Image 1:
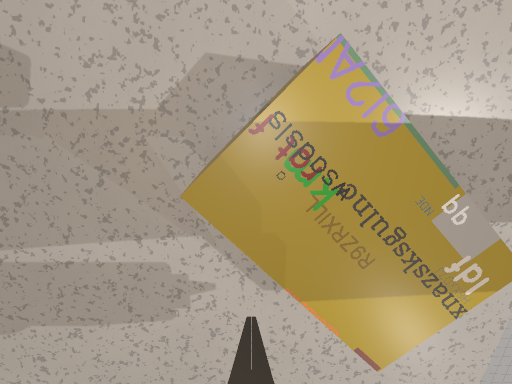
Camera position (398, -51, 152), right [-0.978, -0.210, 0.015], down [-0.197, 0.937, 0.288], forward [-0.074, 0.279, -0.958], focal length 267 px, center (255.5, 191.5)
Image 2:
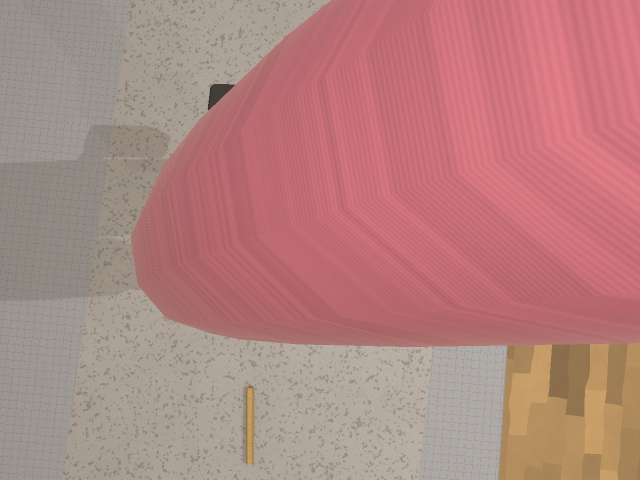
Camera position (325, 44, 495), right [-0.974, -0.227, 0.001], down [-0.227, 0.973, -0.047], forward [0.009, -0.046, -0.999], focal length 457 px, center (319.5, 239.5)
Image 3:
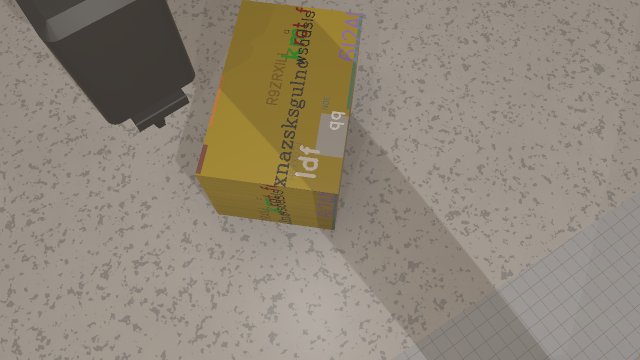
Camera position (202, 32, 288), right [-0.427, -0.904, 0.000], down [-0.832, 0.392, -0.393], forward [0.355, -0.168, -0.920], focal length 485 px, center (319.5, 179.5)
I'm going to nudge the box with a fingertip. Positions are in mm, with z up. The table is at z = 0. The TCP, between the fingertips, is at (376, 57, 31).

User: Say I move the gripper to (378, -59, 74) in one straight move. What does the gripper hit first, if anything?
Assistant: The box
